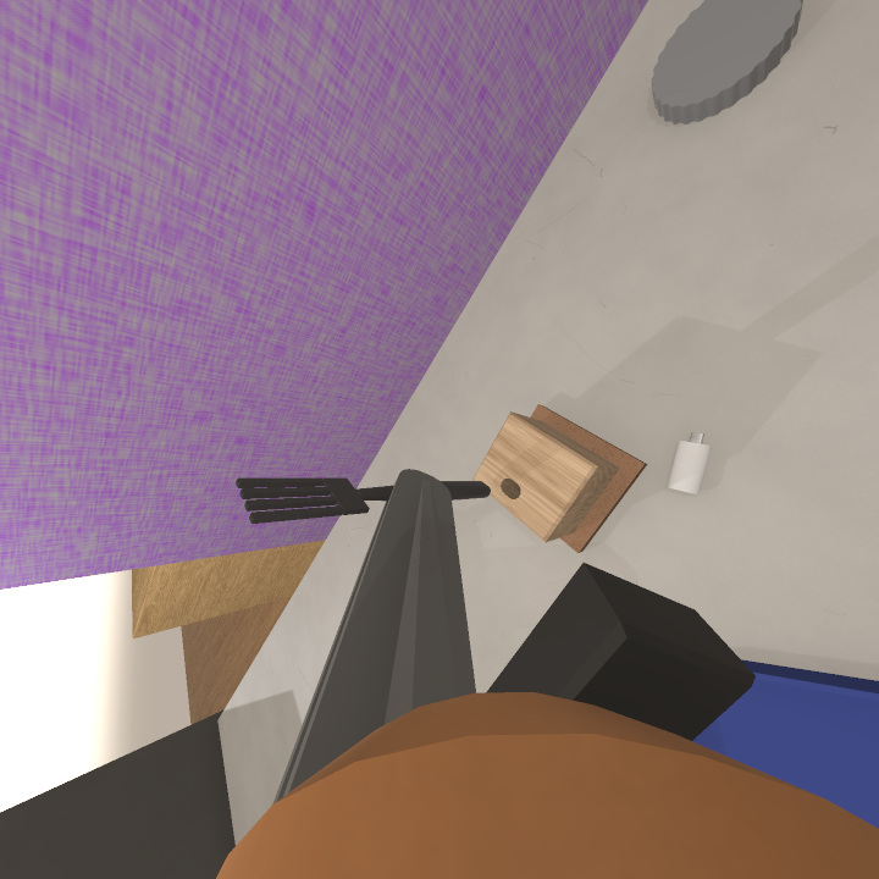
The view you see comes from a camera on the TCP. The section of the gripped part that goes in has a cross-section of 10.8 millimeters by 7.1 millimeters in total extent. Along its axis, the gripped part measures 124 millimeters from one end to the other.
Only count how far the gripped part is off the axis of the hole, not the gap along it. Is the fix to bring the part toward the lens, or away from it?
Toward the lens, 14 mm.
